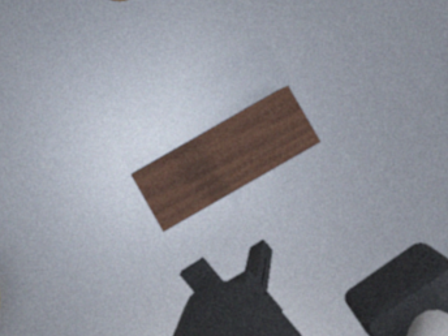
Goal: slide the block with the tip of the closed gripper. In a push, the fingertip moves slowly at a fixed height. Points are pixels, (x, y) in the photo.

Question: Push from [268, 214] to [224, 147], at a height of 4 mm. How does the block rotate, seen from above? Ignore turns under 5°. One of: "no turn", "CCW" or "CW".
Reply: CCW
